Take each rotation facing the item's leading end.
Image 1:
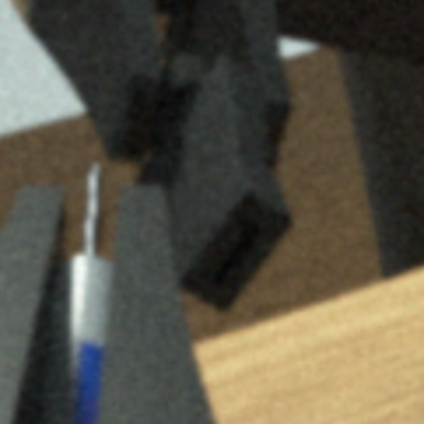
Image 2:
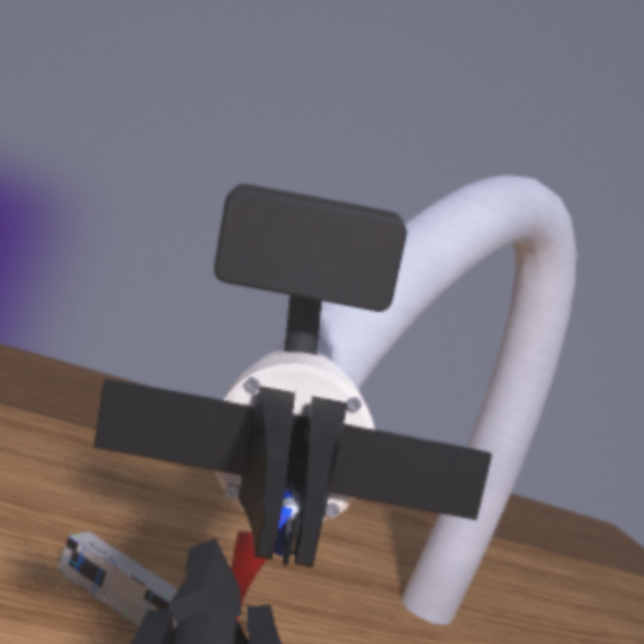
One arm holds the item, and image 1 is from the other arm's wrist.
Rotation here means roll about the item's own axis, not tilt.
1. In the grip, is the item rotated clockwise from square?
Yes
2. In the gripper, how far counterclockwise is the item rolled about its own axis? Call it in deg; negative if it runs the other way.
-22
